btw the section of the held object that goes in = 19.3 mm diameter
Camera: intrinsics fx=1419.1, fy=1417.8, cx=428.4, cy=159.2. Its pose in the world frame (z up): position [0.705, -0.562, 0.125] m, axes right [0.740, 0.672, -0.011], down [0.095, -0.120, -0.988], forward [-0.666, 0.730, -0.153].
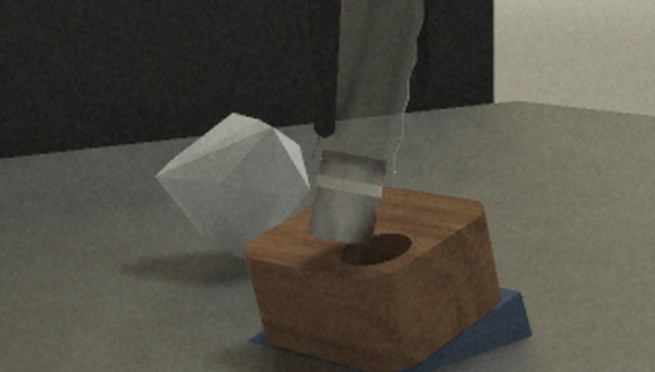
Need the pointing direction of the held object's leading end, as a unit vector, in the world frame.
[-0.03, -0.25, -0.97]
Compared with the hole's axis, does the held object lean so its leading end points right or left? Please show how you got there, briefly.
Leading end at [339, 240]
50 mm back along its center line: [370, 74]
If it were straight, that would be at [302, 81]
The difference has a component of 68.3 px right
At about 3.45 px/mm, that's 68.3 / 3.45 = 19.8 mm
Its rear end leans asin(19.8 / 50) = 23° that way, so its leading end points left
So: left
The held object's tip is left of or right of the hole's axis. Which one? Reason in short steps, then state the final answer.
Leading end at [339, 240], hole at [375, 249]
Gap along the axis ≈ 4.7 mm
Pushed straight in, it lands at [342, 254]
Its miss has a component of 33.4 px left
Scale that way ≈ 3.38 px/mm
Offset = 33.4 / 3.38 = 9.9 mm
So: left
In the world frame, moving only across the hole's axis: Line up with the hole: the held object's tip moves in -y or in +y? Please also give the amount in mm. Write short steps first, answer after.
Move right ≈ 9.9 mm, along [0.66, 0.73, 0.20]
Move away from the camera ≈ -1.7 mm, along [-0.75, 0.63, 0.17]
y: 9.9 × 0.73 + -1.7 × 0.63 = 6.2 mm
So: +y, 6.2 mm
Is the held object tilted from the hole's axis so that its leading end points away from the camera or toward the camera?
toward
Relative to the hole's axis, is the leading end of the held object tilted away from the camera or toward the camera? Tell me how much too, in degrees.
toward, 20 deg
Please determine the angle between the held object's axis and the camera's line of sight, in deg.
87 deg
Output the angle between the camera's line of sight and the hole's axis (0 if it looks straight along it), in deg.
67 deg
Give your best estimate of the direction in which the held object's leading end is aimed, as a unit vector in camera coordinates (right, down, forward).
[-0.18, 0.98, -0.02]
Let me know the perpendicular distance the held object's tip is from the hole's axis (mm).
10.0 mm
